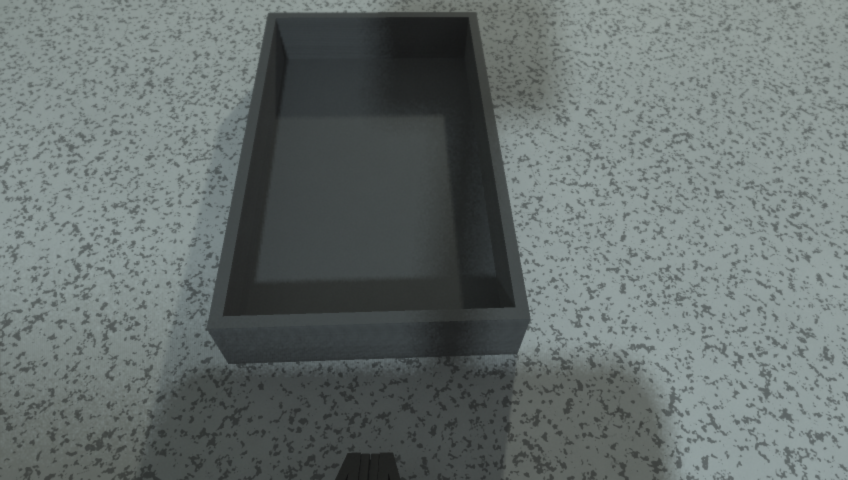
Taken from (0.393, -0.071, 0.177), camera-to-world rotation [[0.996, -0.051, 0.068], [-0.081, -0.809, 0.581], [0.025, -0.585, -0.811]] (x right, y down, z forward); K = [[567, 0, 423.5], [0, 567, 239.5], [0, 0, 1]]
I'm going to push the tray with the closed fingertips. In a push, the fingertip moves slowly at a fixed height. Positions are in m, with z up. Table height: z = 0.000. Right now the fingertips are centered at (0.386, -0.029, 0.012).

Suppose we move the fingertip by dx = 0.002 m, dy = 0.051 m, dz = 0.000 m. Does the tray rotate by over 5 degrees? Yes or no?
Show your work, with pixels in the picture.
The push goes from (370, 463) to (371, 303).
In the picture, it goes mostly up.
The center of mass is at (374, 166). Projected to the push's height, it's at (373, 158).
The push's line passes through the center of mass.
Pushing up, through the center of mass, slides it with almost no turn.
Answer: No
